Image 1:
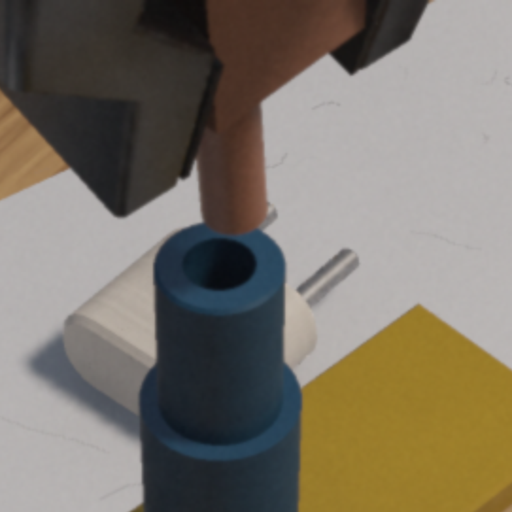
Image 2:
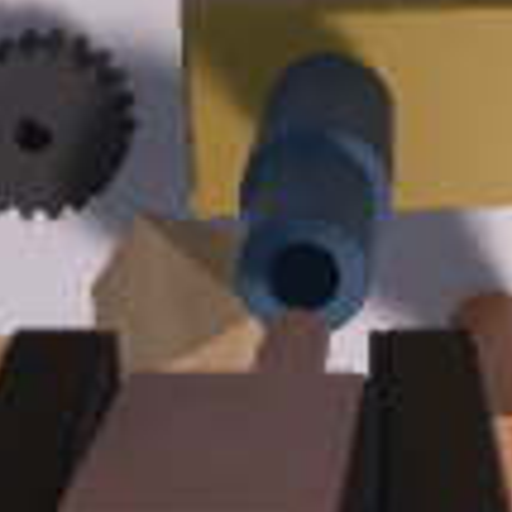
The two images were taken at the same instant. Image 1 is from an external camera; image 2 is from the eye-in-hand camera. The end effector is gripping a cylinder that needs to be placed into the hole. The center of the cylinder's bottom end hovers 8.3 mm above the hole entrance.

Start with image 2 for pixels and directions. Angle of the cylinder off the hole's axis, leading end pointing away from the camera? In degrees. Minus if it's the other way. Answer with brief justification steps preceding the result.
If it were straight, the cylinder would be seen about 27° from end-on
It's seen about 28° from end-on
Its rear end leans 28 - 27 = 1° further from the camera, so its leading end points nearer to the camera
Answer: -1
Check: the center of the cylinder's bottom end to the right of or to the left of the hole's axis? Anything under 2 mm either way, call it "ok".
ok
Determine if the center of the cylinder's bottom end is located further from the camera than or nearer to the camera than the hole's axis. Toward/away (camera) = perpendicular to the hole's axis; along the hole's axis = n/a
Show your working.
Image 2: leading end at (297, 337), hole at (303, 277)
Image 1: leading end at (234, 215), hole at (219, 264)
Let g be the gap along the axis, d the offset away from image 2's camera, and s the offset to the right in image 2
s ≈ 0.4 mm
In image 2 it looks 5.5 mm out along the axis: 0.41 g + 0.91 d = 5.5
In image 1 it looks 4.7 mm out along the axis: 0.7 g - 0.6 d + 0.38 s = 4.7
Solving: g = 8.4 mm, d = 2.2 mm
Answer: Further
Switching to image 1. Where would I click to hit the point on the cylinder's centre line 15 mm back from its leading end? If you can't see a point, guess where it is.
(226, 104)
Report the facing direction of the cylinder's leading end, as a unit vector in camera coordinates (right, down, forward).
[0.11, 0.59, 0.80]
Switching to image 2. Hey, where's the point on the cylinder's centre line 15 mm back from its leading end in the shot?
(272, 420)
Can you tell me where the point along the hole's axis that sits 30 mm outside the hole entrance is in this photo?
(277, 436)
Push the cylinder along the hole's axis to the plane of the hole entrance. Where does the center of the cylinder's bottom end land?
(303, 298)
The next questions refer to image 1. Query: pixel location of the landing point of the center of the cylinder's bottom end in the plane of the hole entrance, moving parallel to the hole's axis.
(234, 275)
